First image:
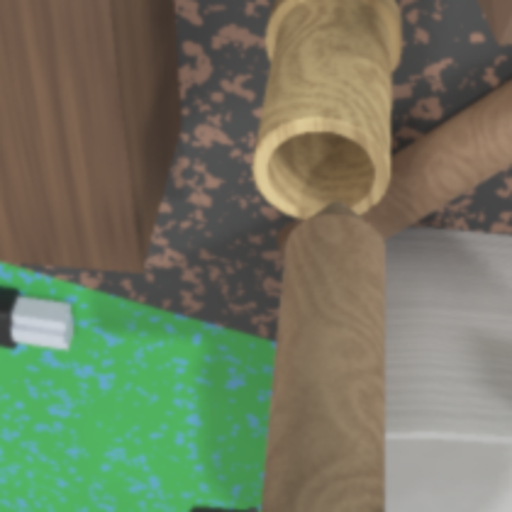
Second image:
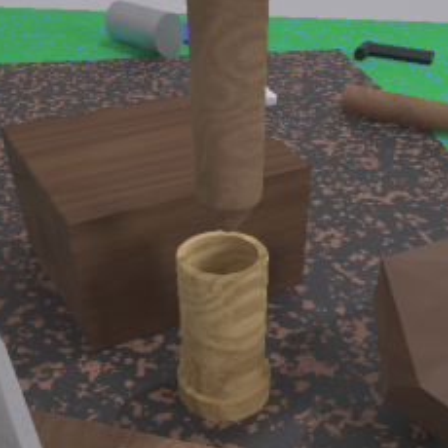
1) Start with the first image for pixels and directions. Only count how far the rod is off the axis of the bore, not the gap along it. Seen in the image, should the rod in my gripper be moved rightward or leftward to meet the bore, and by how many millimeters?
Leftward, 3.1 mm
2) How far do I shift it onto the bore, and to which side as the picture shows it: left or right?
3.1 mm to the left
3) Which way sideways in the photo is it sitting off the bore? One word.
right
